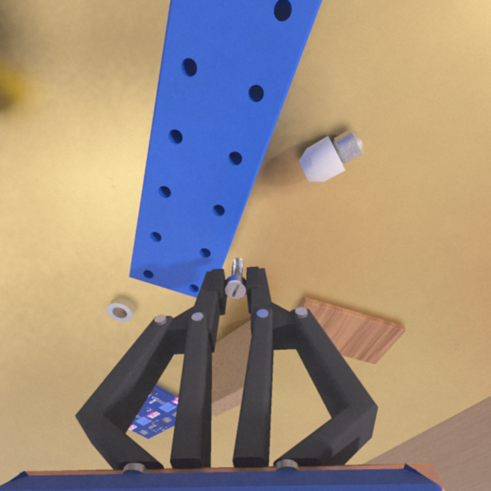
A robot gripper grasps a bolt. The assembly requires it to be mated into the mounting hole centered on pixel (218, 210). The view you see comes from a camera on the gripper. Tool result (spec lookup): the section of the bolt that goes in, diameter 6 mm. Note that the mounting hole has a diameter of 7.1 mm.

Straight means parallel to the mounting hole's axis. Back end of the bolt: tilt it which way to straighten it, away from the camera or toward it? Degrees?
Away from the camera, 5°
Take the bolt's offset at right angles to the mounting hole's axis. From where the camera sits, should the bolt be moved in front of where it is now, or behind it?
in front
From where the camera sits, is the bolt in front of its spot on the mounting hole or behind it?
behind
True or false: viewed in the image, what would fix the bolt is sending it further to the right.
False
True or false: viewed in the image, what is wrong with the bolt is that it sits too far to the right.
True
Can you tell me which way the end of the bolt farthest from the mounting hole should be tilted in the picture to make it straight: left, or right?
Left
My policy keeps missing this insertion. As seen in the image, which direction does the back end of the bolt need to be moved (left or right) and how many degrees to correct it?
Left, 3 degrees
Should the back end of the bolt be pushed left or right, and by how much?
Left, 3°
